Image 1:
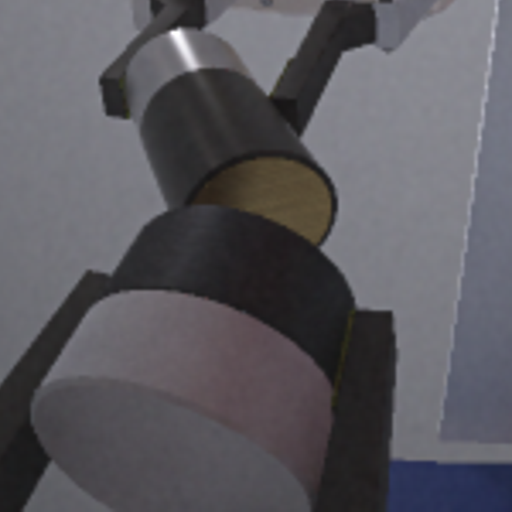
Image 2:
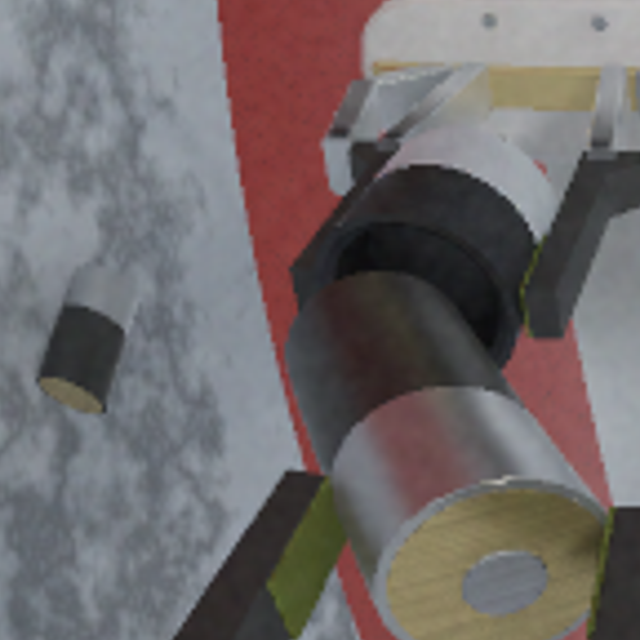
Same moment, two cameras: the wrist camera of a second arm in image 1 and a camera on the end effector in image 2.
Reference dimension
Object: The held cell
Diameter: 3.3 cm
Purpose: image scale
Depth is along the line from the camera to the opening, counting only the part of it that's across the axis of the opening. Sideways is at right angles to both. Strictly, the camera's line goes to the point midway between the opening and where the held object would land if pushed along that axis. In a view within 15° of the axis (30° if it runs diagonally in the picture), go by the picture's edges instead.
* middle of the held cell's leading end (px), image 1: [261, 219]
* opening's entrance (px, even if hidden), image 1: [240, 294]
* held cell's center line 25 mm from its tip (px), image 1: [224, 156]
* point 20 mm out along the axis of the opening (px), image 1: [266, 231]
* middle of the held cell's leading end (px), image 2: [378, 353]
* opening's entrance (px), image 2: [412, 307]
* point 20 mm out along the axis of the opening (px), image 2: [378, 365]
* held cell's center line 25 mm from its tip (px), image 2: [418, 432]
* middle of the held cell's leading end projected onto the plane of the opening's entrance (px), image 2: [413, 295]
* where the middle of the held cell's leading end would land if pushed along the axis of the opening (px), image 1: [234, 283]
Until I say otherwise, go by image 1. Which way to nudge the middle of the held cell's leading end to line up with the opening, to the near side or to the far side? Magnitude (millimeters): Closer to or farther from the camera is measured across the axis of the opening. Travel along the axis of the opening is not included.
far side, 2.2 mm
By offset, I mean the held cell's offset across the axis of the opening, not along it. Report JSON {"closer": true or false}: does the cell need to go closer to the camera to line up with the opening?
{"closer": false}
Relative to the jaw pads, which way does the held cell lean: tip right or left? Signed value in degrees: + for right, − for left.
33
